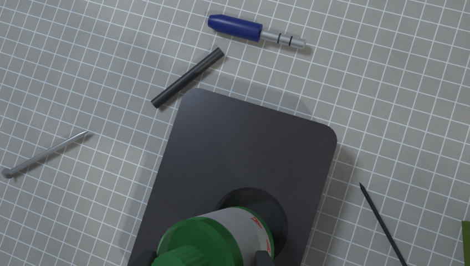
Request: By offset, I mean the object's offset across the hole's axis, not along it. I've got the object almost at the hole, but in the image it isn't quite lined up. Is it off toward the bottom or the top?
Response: bottom
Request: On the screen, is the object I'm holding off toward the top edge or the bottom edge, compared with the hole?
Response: bottom
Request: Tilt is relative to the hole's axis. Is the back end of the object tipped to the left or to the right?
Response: left
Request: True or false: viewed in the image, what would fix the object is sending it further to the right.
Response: True
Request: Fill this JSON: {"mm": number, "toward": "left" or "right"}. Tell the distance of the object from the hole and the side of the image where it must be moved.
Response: {"mm": 2.9, "toward": "right"}
